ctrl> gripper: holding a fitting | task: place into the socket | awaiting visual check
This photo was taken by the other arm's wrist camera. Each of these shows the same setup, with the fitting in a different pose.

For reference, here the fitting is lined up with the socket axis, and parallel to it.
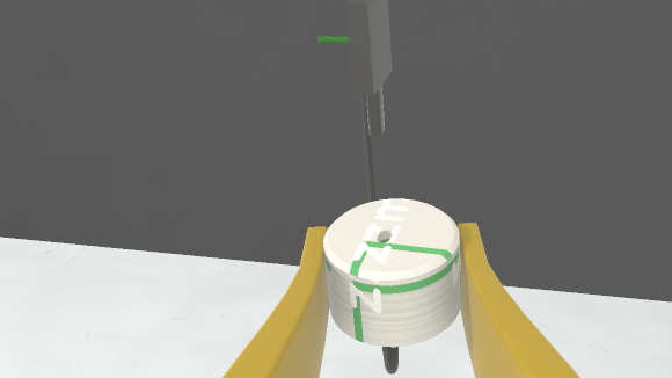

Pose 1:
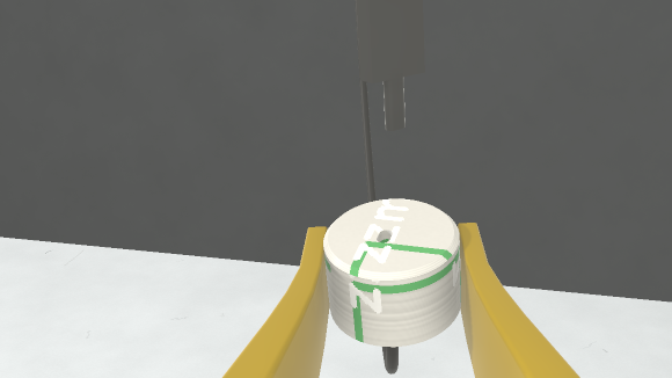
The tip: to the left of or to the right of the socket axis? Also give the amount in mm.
Right, 3.5 mm
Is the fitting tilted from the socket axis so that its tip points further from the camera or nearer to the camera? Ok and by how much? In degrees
Nearer, 9.0°
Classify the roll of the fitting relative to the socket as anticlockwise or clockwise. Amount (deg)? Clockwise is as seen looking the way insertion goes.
Clockwise, 36.9°
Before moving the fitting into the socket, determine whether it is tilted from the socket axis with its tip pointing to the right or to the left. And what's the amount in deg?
Left, 1.3°
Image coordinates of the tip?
(395,128)
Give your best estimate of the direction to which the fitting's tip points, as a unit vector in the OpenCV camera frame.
[0.04, 0.98, 0.18]
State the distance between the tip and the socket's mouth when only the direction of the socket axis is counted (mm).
22.9 mm

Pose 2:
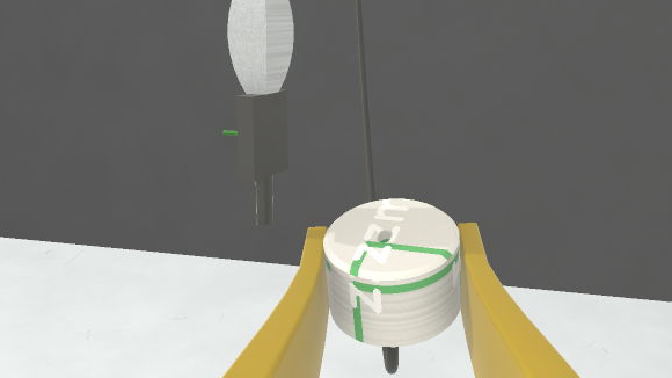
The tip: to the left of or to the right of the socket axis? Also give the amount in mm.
Left, 23.4 mm
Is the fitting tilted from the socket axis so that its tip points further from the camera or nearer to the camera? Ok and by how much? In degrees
Nearer, 15.8°
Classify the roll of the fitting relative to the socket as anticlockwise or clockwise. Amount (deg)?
Clockwise, 8.9°
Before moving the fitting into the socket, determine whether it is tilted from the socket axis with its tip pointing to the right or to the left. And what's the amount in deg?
Left, 5.0°
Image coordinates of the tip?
(265,222)
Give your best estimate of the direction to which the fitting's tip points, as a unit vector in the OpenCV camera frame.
[0.01, 1.00, 0.05]
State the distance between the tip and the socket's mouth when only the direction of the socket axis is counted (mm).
0.7 mm

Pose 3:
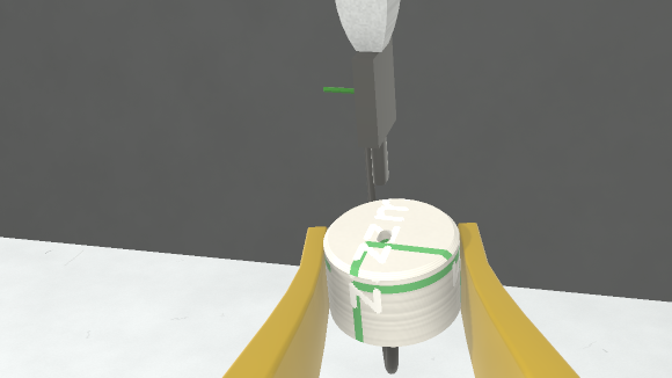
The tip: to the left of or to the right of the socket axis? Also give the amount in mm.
Right, 0.1 mm
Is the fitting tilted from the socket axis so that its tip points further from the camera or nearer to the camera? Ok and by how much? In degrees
0.0°
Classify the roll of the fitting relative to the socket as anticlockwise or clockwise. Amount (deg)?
Anticlockwise, 0.1°
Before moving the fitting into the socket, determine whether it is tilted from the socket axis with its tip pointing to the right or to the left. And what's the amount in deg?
Left, 0.4°
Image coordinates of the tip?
(381,180)
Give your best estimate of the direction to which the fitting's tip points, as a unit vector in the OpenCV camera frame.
[0.05, 0.94, 0.33]
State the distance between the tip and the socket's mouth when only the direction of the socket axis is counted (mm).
13.5 mm

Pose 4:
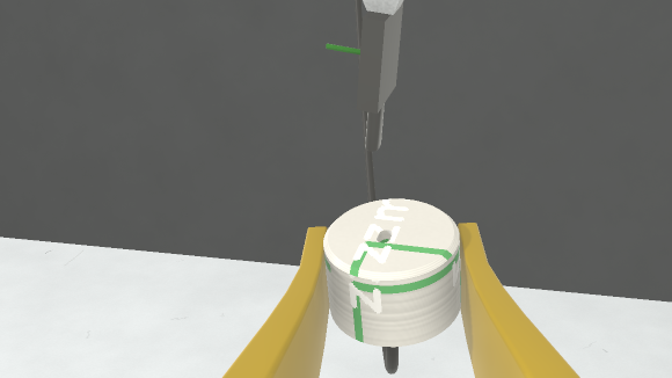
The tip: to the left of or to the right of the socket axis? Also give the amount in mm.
Left, 0.9 mm
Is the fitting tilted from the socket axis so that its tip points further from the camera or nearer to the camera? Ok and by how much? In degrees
Further, 2.9°
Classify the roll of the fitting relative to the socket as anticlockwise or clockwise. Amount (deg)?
0.0°
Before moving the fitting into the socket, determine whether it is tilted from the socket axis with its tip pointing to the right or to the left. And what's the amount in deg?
Left, 7.7°
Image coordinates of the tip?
(373,146)
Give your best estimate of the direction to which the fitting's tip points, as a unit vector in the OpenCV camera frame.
[-0.08, 0.93, 0.37]
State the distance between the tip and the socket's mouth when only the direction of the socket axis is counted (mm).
21.4 mm
